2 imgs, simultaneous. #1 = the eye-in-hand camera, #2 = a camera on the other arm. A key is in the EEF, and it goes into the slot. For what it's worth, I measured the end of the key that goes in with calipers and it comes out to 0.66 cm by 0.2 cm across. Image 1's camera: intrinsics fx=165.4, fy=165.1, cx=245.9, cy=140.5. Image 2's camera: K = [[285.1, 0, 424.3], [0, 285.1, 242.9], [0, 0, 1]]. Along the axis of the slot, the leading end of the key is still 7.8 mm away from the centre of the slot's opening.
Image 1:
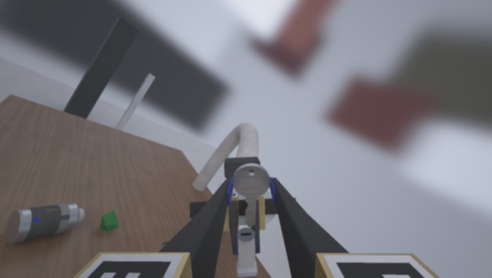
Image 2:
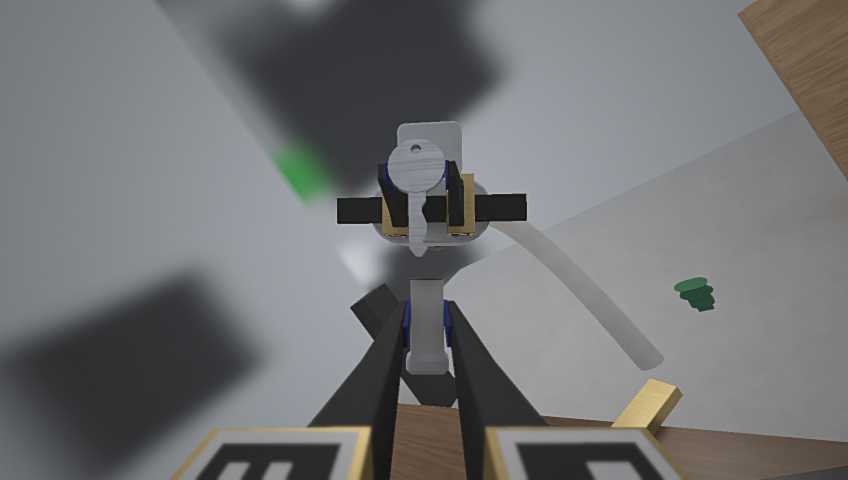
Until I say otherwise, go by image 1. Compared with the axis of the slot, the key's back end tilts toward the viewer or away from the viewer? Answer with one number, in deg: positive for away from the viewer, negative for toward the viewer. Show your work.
Tip at (250, 225)
30 mm back along its center line: (251, 188)
If it were straight, that would be at (249, 184)
The difference has a component of 3.2 px toward the viewer
At about 0.79 px/mm, that's 3.2 / 0.79 = 4.1 mm
Its back end leans asin(4.1 / 30) = 8° that way, so its tip points away from the viewer
Answer: -8
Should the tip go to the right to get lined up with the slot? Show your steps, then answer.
Tip at (250, 225), slot at (246, 234)
Gap along the axis ≈ 7.8 mm
Pushed straight in, it lands at (250, 235)
Its miss has a component of 4.2 px to the right
Scale that way ≈ 1.47 px/mm
Offset = 4.2 / 1.47 = 2.9 mm
Answer: No
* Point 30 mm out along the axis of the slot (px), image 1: (245, 194)
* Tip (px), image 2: (418, 256)
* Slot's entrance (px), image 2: (426, 278)
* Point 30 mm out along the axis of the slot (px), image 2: (426, 194)
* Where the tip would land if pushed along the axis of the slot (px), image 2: (419, 278)
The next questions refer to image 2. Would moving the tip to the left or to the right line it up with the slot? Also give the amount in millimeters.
2.8 mm right
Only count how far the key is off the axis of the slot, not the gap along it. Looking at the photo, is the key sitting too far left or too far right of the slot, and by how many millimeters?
Too far left, 2.8 mm
